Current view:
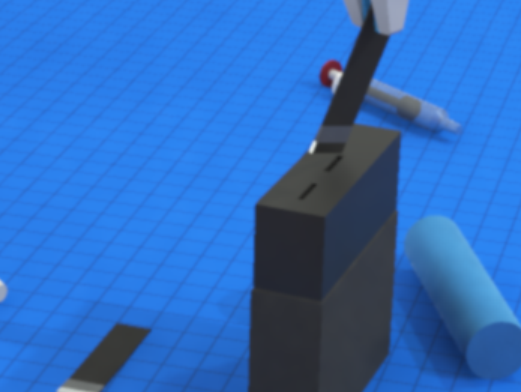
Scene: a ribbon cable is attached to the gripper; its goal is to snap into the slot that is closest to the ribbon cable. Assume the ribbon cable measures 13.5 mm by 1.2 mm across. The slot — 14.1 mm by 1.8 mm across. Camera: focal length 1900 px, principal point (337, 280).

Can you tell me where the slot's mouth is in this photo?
(333, 163)
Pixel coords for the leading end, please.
(325, 152)
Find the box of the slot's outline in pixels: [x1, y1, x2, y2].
[323, 154, 343, 171]
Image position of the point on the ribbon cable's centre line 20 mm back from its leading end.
(348, 98)
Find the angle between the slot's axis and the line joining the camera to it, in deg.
67
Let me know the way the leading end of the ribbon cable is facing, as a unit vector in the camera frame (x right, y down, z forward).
[-0.36, 0.82, 0.44]
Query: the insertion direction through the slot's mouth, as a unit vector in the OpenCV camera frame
[-0.04, 0.90, 0.44]
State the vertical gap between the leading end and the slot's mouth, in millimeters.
2.5
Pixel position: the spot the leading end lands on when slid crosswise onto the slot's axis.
(333, 155)
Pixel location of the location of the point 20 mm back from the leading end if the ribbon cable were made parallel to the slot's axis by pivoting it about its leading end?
(328, 93)
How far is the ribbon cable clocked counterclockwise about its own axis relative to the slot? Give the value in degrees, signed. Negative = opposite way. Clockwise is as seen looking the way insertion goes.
-31
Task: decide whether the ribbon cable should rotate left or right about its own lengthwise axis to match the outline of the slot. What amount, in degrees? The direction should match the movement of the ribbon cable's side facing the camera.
31° right
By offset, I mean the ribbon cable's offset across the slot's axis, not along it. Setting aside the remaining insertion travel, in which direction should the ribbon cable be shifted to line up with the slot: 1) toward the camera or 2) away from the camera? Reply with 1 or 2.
1
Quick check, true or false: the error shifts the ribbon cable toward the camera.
False
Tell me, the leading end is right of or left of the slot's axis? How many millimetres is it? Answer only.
2.6 mm left
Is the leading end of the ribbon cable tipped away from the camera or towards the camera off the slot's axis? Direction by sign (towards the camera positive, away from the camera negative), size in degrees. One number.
-2
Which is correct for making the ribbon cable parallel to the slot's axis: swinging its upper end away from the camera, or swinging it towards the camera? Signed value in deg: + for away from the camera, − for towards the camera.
2
